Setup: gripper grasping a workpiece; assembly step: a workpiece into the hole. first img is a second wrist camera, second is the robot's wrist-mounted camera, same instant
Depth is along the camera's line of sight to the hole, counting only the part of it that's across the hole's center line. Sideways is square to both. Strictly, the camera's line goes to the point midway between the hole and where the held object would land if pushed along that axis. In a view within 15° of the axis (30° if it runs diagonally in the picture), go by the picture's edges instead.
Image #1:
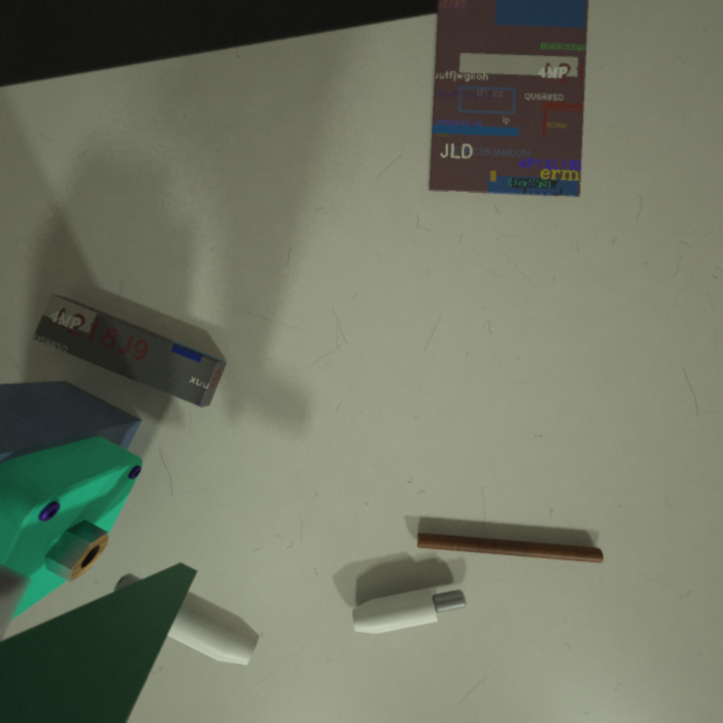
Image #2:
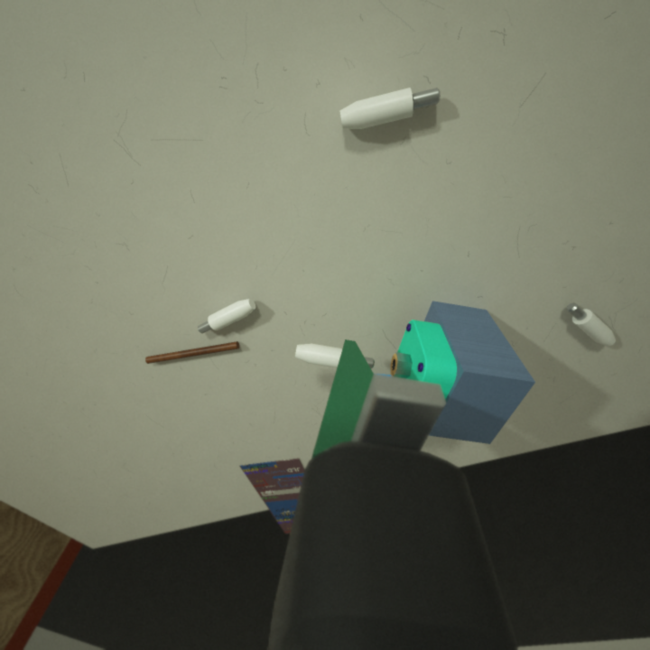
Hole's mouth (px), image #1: (90, 556)
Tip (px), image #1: (119, 582)
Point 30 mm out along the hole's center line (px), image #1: (189, 608)
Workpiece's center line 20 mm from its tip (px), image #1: (188, 617)
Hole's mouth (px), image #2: (393, 364)
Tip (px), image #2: (373, 363)
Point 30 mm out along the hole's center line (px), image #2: (335, 356)
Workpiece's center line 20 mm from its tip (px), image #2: (334, 357)
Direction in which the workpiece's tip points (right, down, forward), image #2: [0.99, 0.17, 0.05]
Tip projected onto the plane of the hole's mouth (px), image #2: (394, 367)
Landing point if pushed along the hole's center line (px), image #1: (82, 563)
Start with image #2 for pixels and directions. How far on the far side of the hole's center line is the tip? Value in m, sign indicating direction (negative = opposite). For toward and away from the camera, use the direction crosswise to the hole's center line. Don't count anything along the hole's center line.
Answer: -0.0023
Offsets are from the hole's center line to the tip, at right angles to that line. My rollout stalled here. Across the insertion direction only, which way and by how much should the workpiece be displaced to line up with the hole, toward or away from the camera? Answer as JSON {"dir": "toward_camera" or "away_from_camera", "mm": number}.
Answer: {"dir": "away_from_camera", "mm": 2.3}
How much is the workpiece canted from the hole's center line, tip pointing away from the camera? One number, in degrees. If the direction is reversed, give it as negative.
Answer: -1
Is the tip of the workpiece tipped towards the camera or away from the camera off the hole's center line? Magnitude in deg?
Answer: 1° towards
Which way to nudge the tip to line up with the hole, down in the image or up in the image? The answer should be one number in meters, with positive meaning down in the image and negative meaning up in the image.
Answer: -0.0010
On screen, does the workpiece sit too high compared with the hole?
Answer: No
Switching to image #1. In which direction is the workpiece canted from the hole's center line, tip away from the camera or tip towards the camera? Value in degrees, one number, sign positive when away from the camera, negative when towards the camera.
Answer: -1
